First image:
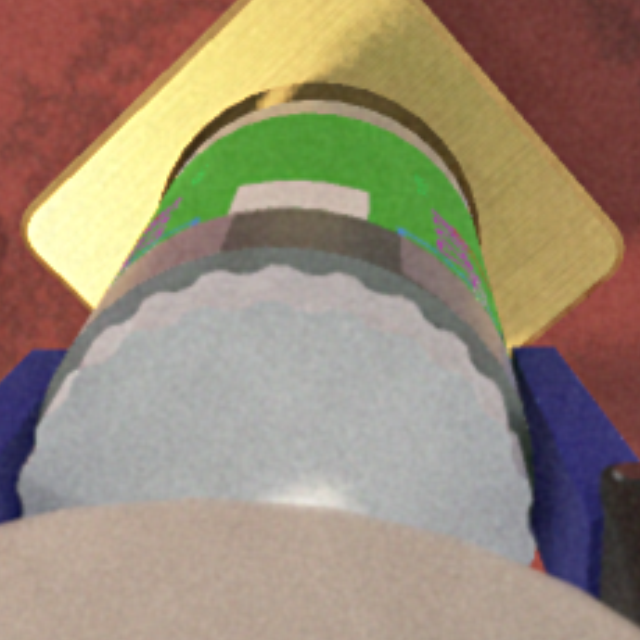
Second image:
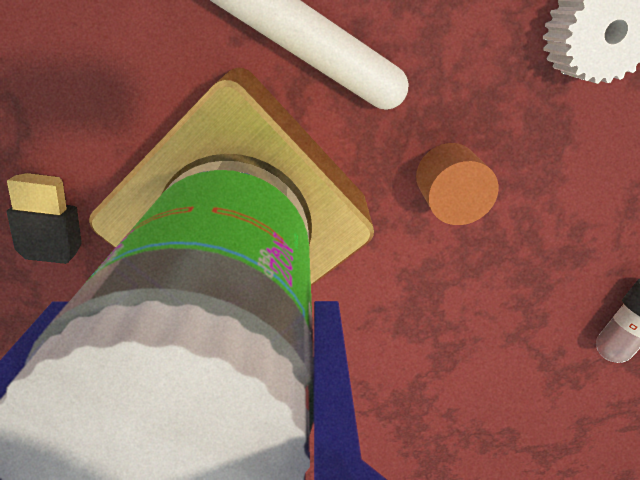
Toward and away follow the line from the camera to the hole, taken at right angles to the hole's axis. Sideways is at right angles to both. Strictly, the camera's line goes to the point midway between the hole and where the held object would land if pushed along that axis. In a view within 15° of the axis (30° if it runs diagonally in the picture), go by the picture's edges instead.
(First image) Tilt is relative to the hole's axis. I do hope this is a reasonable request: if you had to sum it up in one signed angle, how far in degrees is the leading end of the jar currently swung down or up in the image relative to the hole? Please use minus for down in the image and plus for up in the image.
+4°

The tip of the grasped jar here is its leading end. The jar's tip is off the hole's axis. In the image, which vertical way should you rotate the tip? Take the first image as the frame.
Down

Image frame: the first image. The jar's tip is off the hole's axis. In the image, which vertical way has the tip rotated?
Up
